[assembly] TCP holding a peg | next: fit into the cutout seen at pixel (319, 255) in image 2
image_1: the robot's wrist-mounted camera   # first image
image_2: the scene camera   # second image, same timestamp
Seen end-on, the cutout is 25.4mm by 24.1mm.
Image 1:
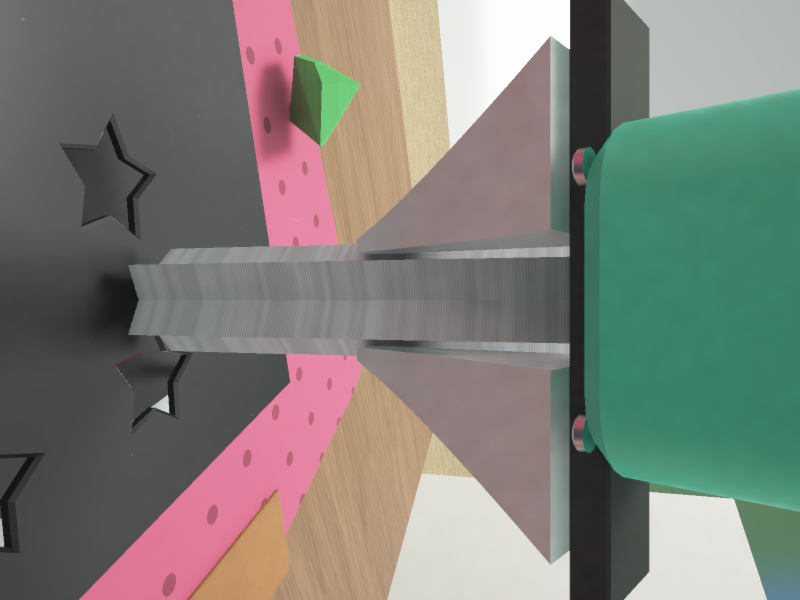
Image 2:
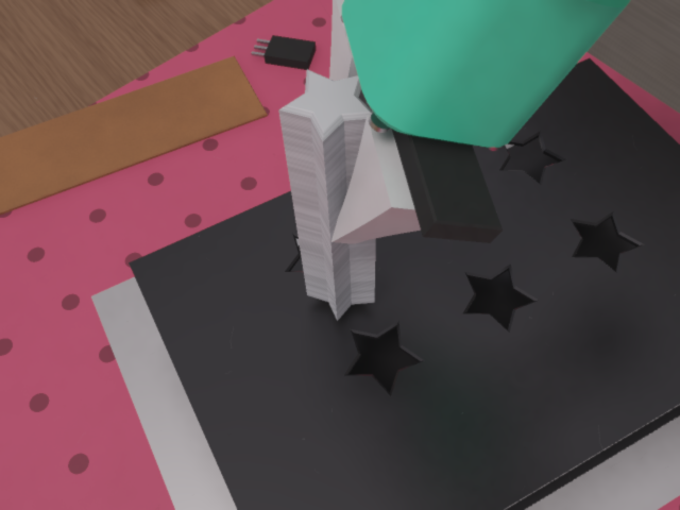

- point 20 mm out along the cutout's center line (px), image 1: (231, 380)
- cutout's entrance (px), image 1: (157, 377)
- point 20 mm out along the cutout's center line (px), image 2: (316, 225)
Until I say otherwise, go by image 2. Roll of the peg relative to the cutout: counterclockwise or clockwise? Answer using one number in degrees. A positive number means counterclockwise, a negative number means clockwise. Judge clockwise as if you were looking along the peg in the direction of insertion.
-17.9
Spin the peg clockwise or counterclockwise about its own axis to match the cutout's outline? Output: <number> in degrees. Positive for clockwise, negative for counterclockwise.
-17.9
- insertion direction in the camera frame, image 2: [0.03, 0.52, 0.86]
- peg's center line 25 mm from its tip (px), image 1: (253, 299)
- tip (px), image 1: (155, 299)
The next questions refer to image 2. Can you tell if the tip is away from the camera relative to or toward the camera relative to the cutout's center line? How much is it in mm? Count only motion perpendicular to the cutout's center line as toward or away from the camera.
toward, 17.9 mm
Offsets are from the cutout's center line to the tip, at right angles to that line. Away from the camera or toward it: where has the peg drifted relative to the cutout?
Toward it
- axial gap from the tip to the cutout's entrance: 3.7 mm
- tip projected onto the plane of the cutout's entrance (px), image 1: (142, 299)
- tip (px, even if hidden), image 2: (342, 290)
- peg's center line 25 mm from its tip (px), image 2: (340, 254)
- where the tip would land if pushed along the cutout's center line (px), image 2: (342, 295)
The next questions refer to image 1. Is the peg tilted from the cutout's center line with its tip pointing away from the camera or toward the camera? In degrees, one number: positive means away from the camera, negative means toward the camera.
0.0
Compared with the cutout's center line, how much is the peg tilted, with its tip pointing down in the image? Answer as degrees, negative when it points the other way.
0.0
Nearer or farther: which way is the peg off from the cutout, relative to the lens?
Nearer
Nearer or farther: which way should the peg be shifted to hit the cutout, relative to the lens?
Farther
